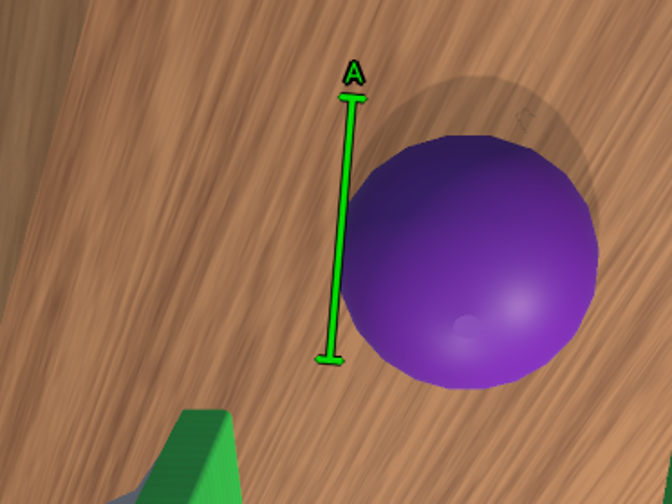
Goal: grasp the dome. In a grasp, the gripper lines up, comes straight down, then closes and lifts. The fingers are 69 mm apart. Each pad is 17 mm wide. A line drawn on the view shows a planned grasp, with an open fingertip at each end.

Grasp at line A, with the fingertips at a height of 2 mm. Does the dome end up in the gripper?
No.
